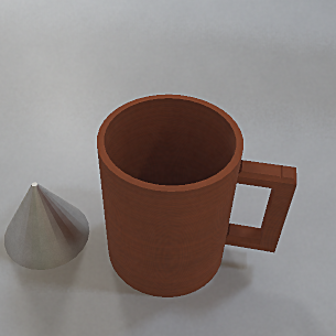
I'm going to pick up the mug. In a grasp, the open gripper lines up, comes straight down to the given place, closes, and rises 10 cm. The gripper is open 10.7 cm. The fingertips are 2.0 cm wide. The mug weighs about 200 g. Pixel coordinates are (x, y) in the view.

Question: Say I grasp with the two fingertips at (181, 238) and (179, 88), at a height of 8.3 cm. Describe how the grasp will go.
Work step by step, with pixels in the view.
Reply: Way in: clear.
The fingers overlap it by 0.7 cm from their tips.
Width at the pads: 7.1 cm
Once gripped, the pads press on it head-on.
Weight: about 200 g
Center of mass: (177, 206), 0.1 cm horizontally from the middle of where it's gripped
The pads can hold that.
Answer: It's held firmly, and lifts cleanly.
